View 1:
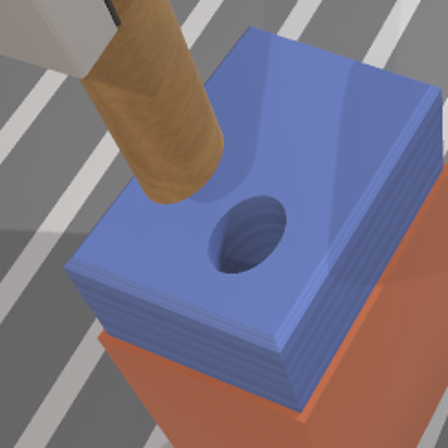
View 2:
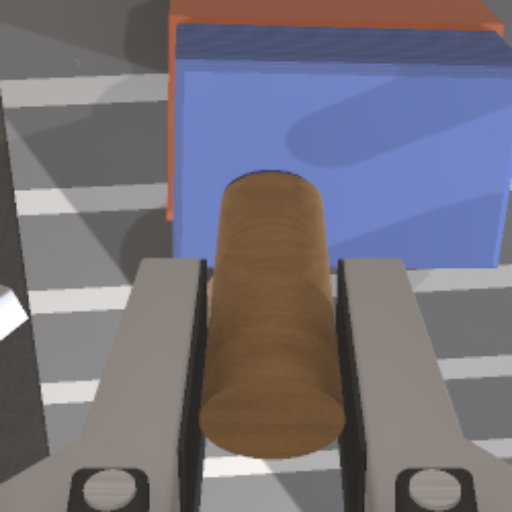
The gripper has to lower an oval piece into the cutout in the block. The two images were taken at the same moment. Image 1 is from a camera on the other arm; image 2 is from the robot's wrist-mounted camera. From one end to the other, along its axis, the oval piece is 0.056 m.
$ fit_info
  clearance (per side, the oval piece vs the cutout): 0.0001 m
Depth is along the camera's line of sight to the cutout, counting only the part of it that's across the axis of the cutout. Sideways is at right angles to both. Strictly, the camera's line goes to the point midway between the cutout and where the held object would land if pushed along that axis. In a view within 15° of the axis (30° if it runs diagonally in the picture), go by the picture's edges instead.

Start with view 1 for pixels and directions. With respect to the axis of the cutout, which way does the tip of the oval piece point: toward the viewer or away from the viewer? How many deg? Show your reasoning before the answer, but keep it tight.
If it were straight, the oval piece would be seen about 45° from end-on
It's seen about 42° from end-on
Its rear end leans 45 - 42 = 3° toward the viewer, so its tip points away from the viewer
Answer: 3 deg away

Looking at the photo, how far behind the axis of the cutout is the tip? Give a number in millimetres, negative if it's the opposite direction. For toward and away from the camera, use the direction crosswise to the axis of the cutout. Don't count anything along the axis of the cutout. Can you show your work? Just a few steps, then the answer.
View 1: tip at (182,160), cutout at (247,233)
View 2: tip at (271,203), cutout at (269,198)
Let g be the gap along the axis, d the offset away from view 1's camera, and s the offset to the right in view 1
s ≈ -5.6 mm
In view 1 it looks 13.3 mm out along the axis: 0.64 g + 0.76 d + 0.02 s = 13.3
In view 2 it looks 0.9 mm out along the axis: 0.46 g - 0.52 d + 0.72 s = 0.9
Solving: g = 15.7 mm, d = 4.4 mm
Answer: 4.4

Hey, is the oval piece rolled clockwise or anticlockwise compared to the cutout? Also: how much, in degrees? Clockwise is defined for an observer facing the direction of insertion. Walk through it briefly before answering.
Across its tip, its midline runs from (157,202) to (207,119)
Matched to the cutout, that would run from (154,201) to (209,119)
So it's rolled about 3° anticlockwise
Answer: 3 deg anticlockwise
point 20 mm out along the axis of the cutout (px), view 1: (218,149)
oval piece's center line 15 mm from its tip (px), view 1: (148,89)
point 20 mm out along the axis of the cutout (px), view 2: (278,252)
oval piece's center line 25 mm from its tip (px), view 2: (271,281)
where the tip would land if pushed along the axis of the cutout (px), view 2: (265,163)
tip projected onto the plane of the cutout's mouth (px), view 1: (208,225)
